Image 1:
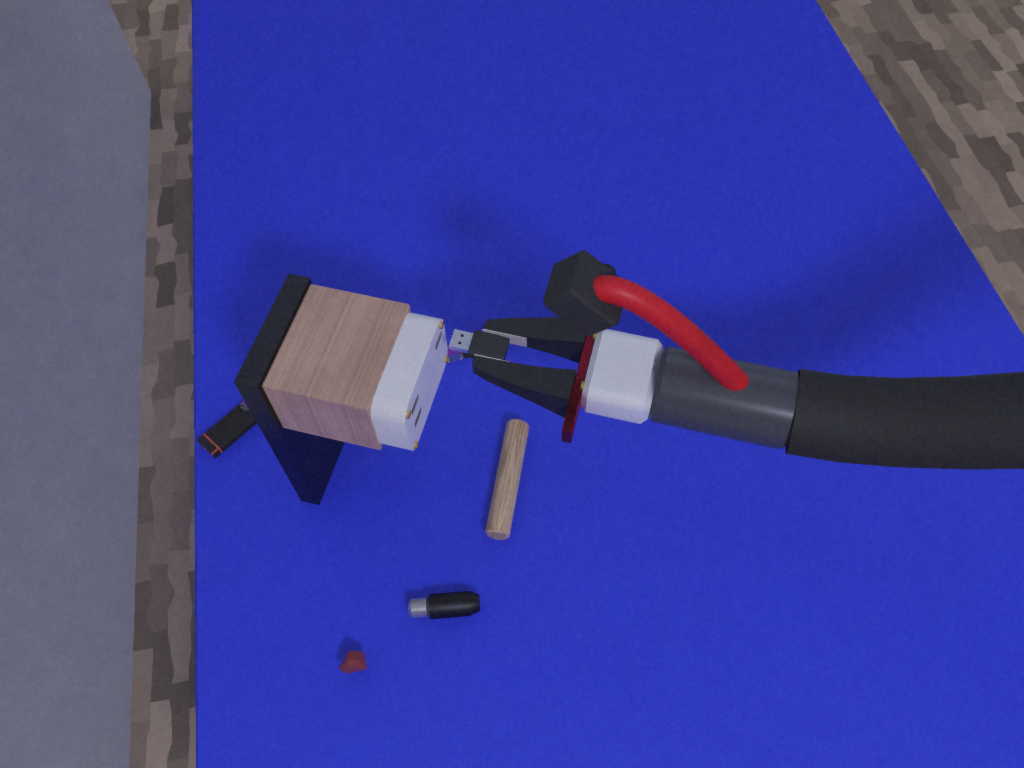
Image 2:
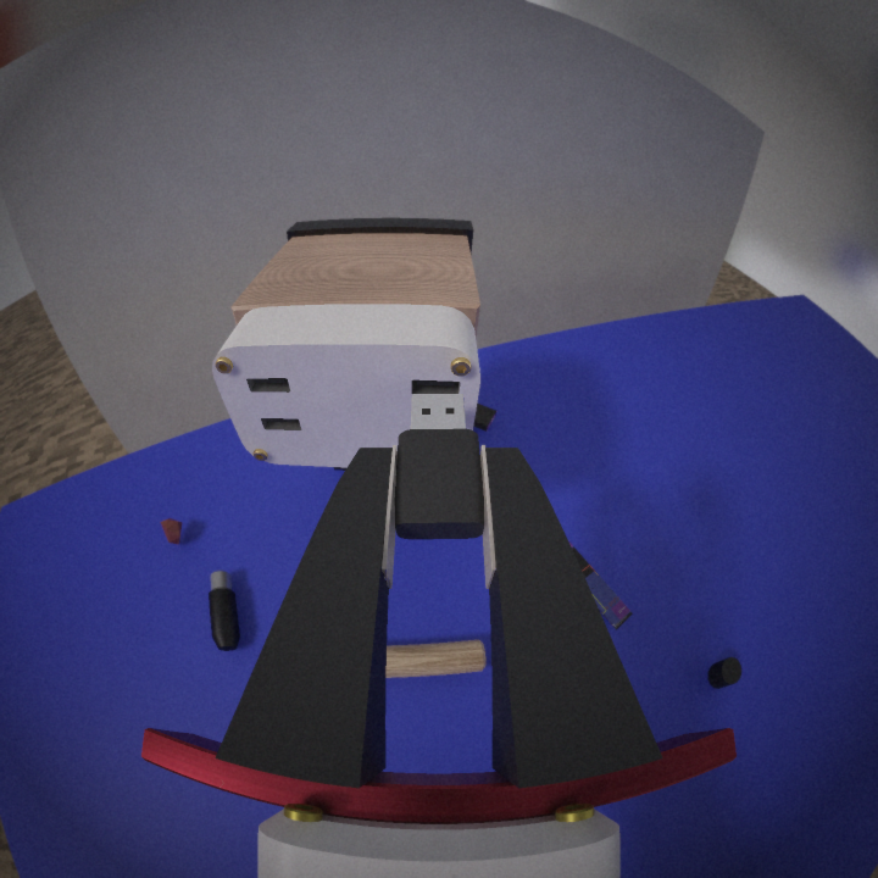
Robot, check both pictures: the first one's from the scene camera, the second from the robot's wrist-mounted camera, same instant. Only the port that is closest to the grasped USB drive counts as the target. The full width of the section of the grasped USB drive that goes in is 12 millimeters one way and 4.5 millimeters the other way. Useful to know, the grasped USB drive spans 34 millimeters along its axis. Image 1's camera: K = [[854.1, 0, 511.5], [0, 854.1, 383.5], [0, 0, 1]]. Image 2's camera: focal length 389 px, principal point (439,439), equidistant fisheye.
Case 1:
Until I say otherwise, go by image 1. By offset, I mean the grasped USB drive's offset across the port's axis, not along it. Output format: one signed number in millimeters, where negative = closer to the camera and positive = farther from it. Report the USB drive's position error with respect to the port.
-2.8

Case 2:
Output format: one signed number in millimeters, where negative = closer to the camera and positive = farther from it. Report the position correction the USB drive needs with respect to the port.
2.8

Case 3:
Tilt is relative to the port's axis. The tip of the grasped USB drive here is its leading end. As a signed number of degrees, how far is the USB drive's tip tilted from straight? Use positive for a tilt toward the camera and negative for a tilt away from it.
+4°

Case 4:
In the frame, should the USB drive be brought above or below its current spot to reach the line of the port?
Below

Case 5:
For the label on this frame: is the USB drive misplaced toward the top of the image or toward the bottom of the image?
Top

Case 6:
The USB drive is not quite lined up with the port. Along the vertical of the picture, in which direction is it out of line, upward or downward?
Upward
